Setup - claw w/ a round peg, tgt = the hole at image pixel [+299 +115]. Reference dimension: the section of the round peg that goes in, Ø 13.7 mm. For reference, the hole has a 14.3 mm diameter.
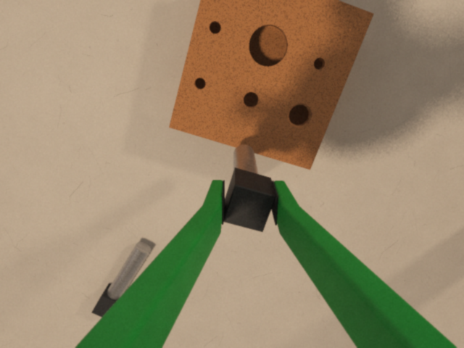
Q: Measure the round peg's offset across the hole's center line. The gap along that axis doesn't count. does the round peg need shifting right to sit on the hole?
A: yes

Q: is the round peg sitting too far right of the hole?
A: no

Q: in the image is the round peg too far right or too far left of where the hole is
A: too far left

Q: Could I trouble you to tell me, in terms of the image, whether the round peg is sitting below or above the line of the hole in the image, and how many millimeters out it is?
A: Below, 23.0 mm

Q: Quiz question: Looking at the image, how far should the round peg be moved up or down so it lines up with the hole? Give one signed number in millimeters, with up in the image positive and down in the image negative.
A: +23.0 mm
